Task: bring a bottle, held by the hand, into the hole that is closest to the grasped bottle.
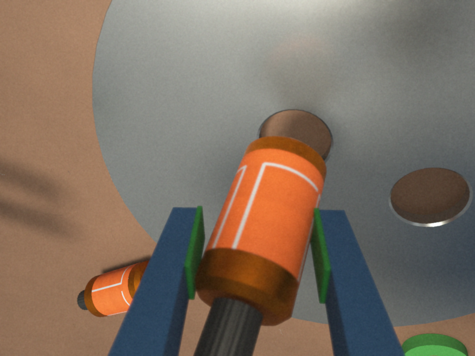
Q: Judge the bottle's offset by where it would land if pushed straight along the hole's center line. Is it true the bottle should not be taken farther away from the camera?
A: No
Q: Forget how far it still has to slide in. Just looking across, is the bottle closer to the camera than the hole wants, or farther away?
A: closer
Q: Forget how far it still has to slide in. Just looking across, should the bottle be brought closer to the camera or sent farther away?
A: farther away
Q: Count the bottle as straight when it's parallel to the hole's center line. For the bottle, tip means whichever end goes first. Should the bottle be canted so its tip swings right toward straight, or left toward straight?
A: Left
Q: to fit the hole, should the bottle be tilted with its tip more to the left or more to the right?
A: left
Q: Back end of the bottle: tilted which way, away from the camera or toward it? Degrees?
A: Away from the camera, 18°
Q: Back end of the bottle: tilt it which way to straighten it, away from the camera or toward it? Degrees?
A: Toward the camera, 18°
